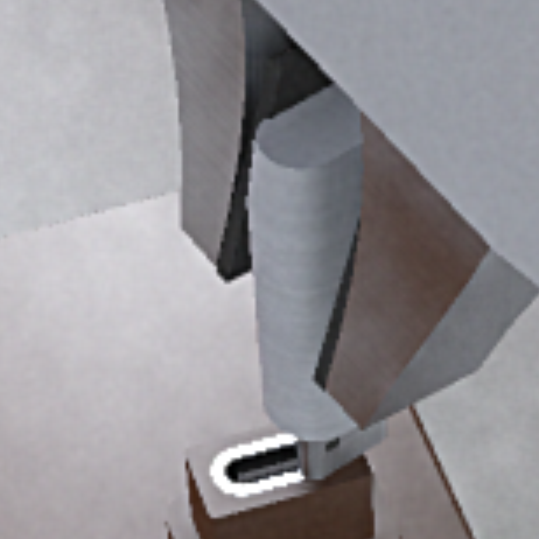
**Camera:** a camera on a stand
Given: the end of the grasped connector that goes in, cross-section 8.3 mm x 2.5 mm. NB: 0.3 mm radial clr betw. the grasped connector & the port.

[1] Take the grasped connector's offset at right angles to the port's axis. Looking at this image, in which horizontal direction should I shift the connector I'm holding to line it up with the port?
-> To the left.
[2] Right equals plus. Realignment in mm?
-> -5.2 mm
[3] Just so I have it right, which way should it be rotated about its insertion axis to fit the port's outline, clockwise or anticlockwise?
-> Clockwise
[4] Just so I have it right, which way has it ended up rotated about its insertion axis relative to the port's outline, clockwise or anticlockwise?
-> Anticlockwise
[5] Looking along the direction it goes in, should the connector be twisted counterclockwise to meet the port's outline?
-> No.
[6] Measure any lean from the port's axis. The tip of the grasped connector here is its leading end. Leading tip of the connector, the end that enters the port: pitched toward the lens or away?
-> Toward the lens
